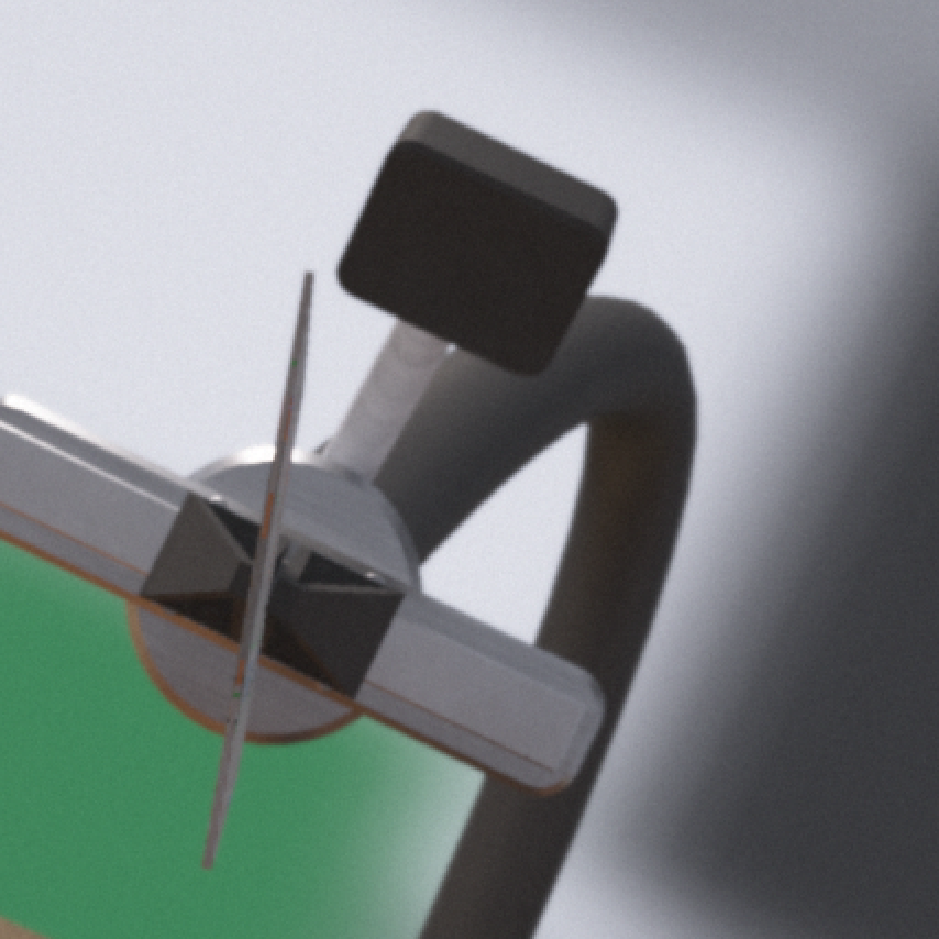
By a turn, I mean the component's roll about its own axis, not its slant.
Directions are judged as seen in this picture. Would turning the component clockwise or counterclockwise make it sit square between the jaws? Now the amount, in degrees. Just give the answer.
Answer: Clockwise, 16°
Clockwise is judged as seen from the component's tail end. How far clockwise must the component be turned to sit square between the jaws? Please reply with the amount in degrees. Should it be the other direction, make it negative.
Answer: -16
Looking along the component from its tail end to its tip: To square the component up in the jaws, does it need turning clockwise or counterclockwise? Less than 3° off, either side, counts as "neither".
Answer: Counterclockwise
